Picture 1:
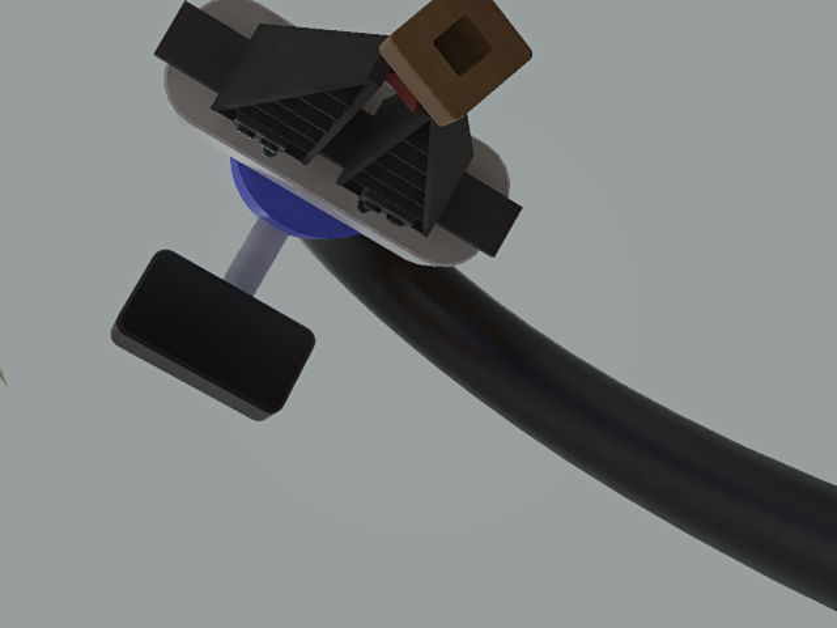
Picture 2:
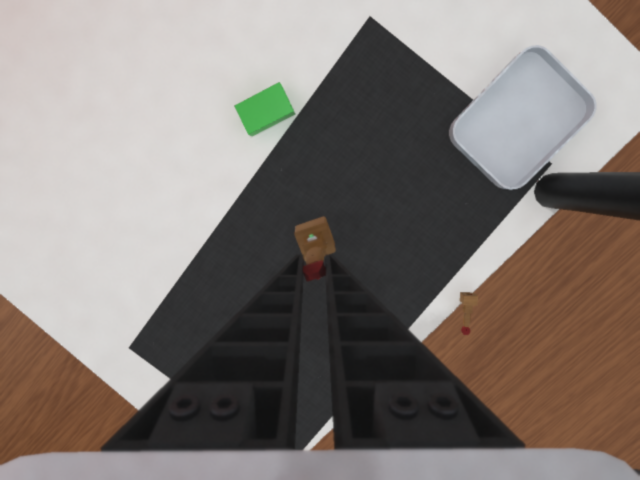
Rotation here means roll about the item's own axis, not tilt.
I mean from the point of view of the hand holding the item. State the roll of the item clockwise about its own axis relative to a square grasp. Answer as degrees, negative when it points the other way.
-20
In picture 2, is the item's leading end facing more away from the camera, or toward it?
away
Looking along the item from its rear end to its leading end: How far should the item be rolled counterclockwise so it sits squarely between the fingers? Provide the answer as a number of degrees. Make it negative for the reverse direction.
-20
